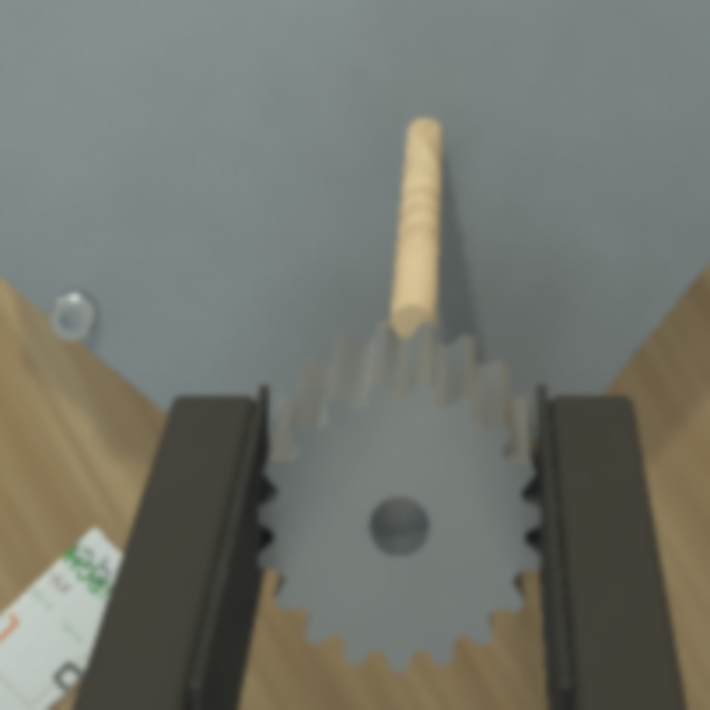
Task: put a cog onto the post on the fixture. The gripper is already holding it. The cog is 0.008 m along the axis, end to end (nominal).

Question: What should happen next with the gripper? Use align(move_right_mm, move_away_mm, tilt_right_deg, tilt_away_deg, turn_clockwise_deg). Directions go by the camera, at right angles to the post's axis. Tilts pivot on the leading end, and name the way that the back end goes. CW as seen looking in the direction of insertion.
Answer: align(0.0, 0.1, 0, 0, 0)
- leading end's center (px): [404, 455]
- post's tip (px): [412, 327]
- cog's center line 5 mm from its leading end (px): [401, 496]
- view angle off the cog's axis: 38 degrees
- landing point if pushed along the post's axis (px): [412, 326]
